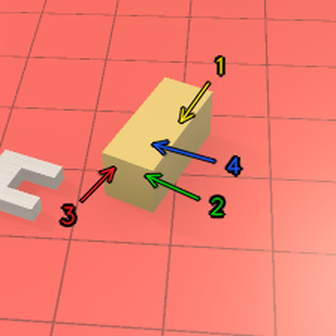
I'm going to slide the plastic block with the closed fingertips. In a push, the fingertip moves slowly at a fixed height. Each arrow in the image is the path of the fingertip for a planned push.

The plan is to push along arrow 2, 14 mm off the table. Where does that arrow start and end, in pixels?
From (198, 198) to (147, 175)

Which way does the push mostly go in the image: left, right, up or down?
left

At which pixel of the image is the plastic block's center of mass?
(159, 142)

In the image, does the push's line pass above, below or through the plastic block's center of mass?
Below it

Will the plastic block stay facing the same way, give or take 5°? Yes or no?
No
